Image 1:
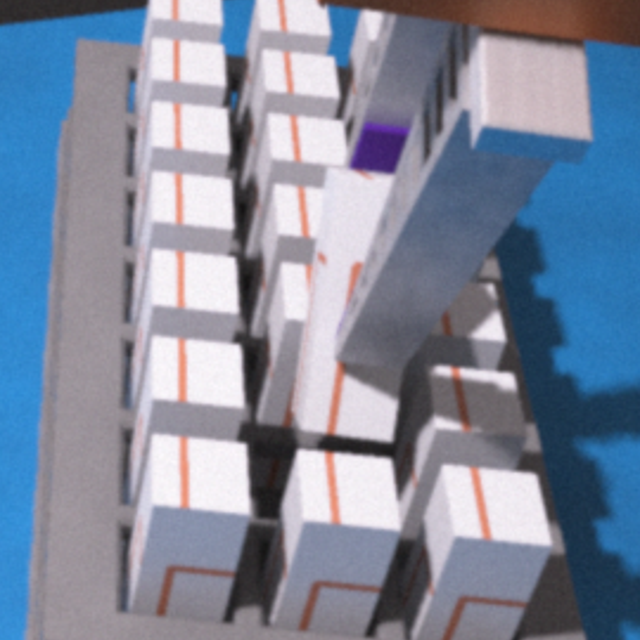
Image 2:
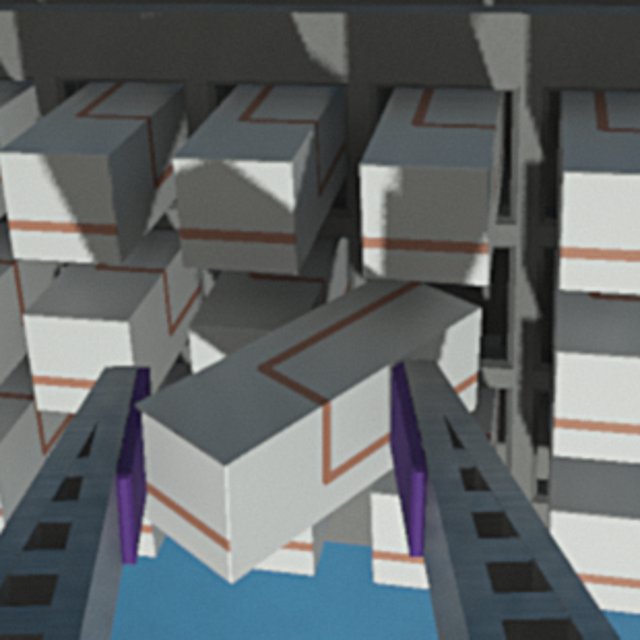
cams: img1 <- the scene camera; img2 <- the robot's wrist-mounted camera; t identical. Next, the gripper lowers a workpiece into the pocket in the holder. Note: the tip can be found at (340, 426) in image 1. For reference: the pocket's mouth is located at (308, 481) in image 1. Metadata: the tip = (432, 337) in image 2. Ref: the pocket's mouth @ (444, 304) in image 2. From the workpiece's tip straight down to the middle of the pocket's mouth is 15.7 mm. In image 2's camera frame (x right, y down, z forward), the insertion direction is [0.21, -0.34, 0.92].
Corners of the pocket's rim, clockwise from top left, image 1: (254, 437), (356, 448), (366, 526), (258, 515)
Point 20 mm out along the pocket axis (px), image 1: (329, 409)
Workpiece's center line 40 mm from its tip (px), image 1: (371, 220)
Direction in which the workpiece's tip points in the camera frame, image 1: [-0.12, 0.98, 0.15]
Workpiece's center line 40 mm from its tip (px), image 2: (234, 460)
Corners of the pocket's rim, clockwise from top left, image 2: (379, 243), (509, 249), (507, 364), (382, 355)
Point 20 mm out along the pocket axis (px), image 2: (431, 369)
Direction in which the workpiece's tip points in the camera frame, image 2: [0.70, -0.26, 0.67]
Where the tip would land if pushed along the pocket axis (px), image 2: (442, 288)
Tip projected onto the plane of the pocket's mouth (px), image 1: (323, 482)
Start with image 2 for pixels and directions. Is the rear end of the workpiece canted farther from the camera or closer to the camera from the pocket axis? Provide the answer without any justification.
Farther
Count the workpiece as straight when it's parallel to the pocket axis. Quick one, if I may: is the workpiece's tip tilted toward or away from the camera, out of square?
Toward
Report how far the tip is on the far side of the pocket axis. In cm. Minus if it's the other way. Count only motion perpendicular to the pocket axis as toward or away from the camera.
-0.28
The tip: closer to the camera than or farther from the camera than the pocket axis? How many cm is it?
Closer, 0.28 cm
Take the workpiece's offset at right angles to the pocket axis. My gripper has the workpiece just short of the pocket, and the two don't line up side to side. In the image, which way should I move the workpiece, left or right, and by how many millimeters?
Right, 0.7 mm
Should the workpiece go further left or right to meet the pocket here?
right
